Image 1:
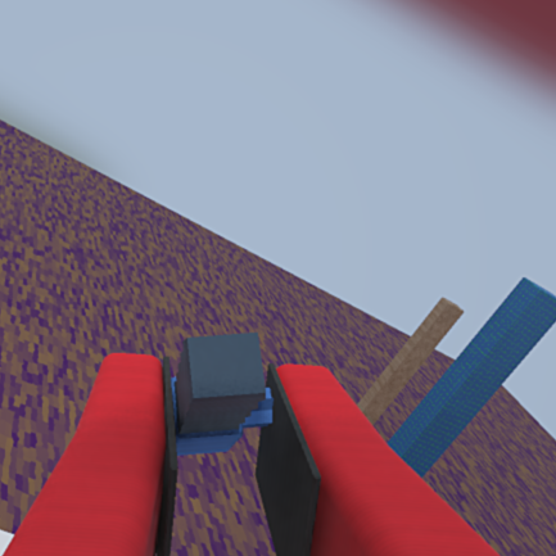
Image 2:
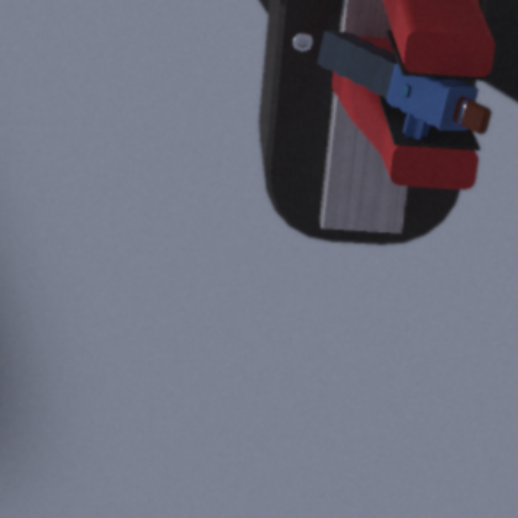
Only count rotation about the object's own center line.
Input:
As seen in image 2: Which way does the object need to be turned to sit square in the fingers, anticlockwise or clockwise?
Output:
Anticlockwise
